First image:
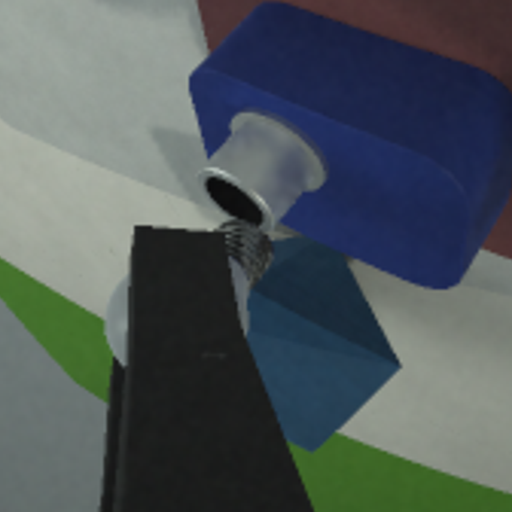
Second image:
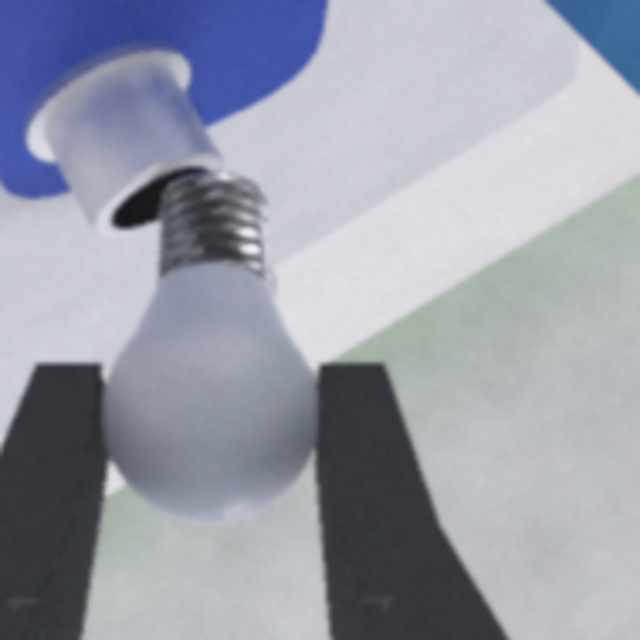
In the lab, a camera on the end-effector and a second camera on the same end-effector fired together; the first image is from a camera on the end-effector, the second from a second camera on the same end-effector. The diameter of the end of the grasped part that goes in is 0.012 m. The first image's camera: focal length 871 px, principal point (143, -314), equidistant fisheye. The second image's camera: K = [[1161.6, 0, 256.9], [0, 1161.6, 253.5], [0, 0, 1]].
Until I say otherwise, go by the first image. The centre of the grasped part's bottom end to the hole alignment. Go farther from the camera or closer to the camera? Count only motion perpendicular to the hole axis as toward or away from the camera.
Closer
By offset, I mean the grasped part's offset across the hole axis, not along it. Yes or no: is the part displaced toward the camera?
No
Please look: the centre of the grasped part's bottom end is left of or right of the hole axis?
Right
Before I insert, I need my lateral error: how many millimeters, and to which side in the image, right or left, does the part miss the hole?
6.7 mm, right
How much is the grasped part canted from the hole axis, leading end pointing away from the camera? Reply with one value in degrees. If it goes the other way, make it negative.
31
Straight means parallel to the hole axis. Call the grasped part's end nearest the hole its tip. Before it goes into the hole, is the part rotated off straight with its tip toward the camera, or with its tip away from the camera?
It's rotated with its tip away from the camera.
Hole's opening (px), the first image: (234, 201)
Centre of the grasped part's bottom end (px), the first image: (243, 246)
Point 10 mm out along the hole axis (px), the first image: (198, 240)
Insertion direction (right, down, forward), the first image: [0.65, -0.40, 0.65]
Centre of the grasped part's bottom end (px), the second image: (214, 199)
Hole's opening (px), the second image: (160, 198)
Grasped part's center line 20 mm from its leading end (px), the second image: (211, 362)
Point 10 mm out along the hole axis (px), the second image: (200, 271)
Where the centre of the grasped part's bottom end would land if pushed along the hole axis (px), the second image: (193, 163)
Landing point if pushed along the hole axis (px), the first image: (260, 226)
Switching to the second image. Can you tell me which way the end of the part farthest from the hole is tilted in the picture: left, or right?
Left
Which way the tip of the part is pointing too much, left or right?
It points too much to the right.
